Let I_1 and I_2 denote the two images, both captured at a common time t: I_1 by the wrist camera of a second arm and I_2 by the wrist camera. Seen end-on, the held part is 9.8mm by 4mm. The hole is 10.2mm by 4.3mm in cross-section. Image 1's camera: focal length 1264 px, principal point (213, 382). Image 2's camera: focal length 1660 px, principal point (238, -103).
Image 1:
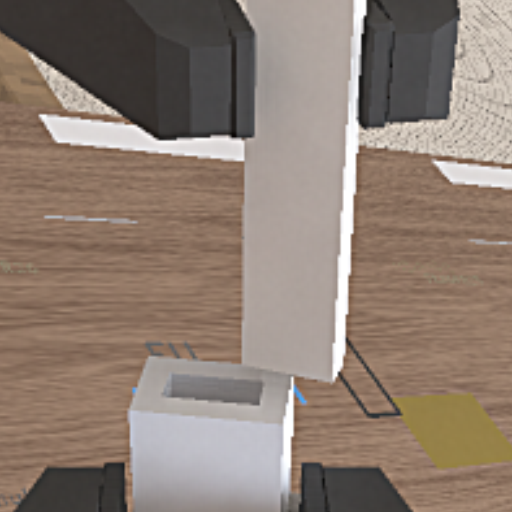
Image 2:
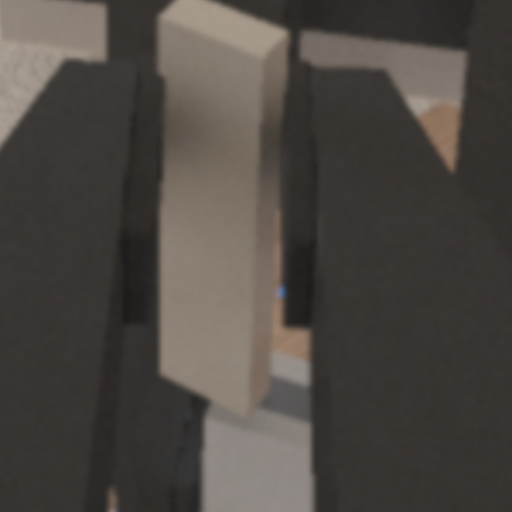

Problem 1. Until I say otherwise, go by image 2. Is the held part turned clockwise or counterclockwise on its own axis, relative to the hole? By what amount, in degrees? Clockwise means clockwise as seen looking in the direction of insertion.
Clockwise, 12.0°
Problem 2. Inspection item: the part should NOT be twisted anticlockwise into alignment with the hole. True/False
False
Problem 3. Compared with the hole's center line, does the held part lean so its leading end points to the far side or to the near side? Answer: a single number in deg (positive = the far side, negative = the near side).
1.2
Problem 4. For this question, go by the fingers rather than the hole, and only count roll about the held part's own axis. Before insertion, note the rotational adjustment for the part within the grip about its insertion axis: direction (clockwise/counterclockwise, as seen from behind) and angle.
Counterclockwise, 30.9°
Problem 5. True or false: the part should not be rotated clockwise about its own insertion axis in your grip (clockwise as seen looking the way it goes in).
True
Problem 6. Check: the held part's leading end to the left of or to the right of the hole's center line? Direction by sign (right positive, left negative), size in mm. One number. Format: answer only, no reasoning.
-8.4
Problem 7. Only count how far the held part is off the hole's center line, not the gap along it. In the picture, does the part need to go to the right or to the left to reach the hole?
It needs to go to the right.
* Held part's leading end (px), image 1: (292, 364)
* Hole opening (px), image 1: (213, 389)
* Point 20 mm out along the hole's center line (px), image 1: (212, 218)
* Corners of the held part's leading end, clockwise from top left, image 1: (254, 345), (343, 363), (332, 383), (241, 364)
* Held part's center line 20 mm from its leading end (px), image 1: (299, 188)
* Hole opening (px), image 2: (301, 402)
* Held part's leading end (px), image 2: (214, 381)
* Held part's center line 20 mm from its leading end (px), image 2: (218, 229)
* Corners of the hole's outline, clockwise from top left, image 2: (258, 370), (358, 400), (345, 434), (243, 403)
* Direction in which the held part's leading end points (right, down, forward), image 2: [-0.02, 0.84, 0.55]
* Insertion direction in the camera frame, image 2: [-0.03, 0.85, 0.53]
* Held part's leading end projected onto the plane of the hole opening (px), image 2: (214, 398)
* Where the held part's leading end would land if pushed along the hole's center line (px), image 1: (291, 381)
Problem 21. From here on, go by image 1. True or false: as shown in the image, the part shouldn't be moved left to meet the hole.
False
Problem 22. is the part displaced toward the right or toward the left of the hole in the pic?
toward the right
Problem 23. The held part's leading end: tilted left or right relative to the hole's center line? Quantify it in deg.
Right, 0.1°
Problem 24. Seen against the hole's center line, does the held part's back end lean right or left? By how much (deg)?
Left, 0.1°
